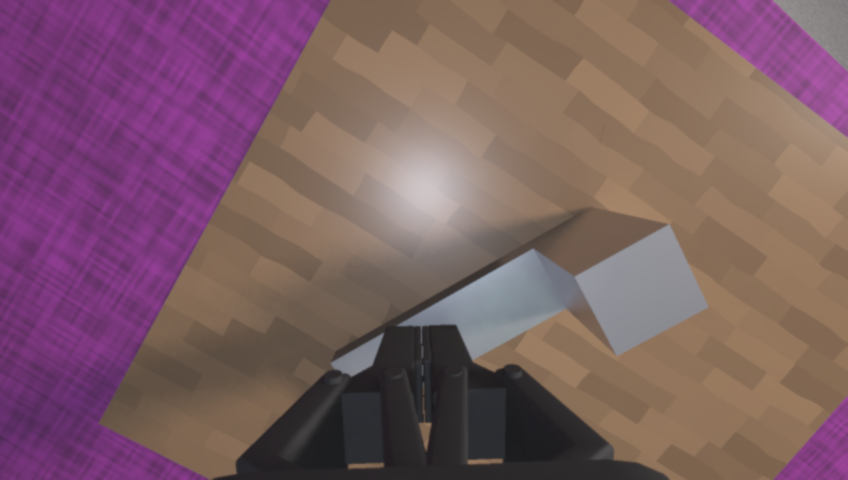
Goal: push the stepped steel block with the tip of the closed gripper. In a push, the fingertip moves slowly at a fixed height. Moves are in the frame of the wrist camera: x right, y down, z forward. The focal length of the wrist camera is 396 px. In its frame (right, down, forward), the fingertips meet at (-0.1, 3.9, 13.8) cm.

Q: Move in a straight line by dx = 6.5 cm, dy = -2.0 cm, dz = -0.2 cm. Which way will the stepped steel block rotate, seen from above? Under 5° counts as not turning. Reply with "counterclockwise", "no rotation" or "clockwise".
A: no rotation

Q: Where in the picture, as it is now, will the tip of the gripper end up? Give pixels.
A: (612, 295)

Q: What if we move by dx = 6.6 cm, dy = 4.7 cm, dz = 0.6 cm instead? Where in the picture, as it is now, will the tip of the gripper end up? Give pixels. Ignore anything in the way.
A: (604, 477)

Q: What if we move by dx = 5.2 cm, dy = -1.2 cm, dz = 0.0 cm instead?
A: (570, 316)

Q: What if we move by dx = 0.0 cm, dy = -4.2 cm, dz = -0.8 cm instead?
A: (421, 231)

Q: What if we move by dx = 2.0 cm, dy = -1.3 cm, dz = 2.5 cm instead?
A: (471, 303)
